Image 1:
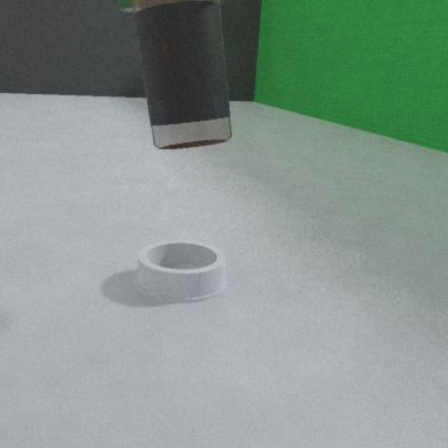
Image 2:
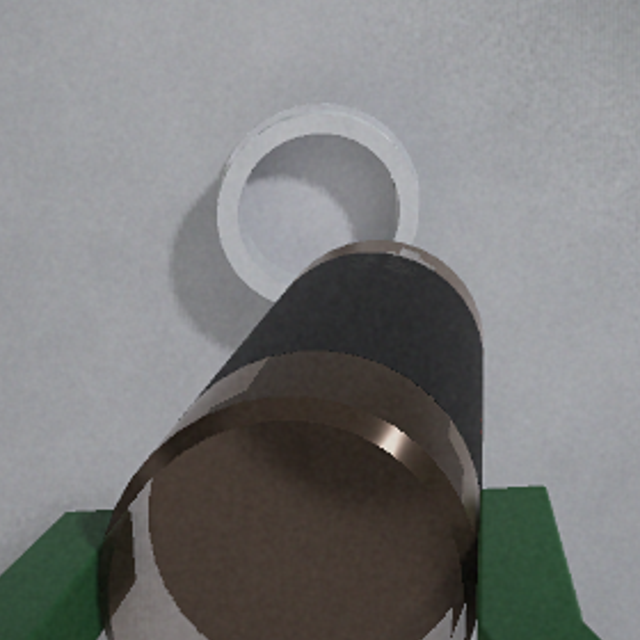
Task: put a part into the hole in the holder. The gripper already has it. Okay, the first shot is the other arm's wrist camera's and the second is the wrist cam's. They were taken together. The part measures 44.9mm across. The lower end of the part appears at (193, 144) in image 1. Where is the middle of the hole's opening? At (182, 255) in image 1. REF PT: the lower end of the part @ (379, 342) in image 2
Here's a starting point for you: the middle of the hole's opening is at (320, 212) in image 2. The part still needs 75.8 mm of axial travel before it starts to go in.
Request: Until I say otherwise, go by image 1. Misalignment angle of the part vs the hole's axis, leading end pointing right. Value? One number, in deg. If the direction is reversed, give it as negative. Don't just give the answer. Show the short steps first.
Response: Leading end at (193, 144)
50 mm back along its center line: (181, 47)
If it were straight, that would be at (196, 46)
The difference has a component of 15.2 px left
At about 1.9 px/mm, that's 15.2 / 1.9 = 8.0 mm
Its rear end leans asin(8.0 / 50) = 9° that way, so its leading end points right
Answer: 9
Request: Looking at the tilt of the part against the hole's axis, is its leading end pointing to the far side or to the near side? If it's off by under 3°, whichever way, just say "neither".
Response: Near side
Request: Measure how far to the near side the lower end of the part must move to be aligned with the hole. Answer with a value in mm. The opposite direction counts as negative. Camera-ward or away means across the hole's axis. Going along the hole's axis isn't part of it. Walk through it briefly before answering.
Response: Leading end at (193, 144), hole at (182, 255)
Gap along the axis ≈ 75.8 mm
Pushed straight in, it lands at (189, 266)
Its miss has a component of 11.0 px to the near side
Scale that way ≈ 0.59 px/mm
Offset = 11.0 / 0.59 = 18.6 mm
Answer: -18.6
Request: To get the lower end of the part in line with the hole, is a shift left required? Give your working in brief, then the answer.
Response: Leading end at (193, 144), hole at (182, 255)
Gap along the axis ≈ 75.8 mm
Pushed straight in, it lands at (189, 266)
Its miss has a component of 7.5 px right
Scale that way ≈ 1.54 px/mm
Offset = 7.5 / 1.54 = 4.9 mm
Answer: Yes
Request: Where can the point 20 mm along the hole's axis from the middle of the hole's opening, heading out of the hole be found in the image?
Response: (182, 226)
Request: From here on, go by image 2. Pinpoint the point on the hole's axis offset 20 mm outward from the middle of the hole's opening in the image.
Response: (319, 226)
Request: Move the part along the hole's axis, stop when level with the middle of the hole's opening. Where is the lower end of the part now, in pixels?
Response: (365, 257)
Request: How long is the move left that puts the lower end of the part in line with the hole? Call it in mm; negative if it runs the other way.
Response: 13.2
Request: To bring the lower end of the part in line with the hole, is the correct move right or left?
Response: Left
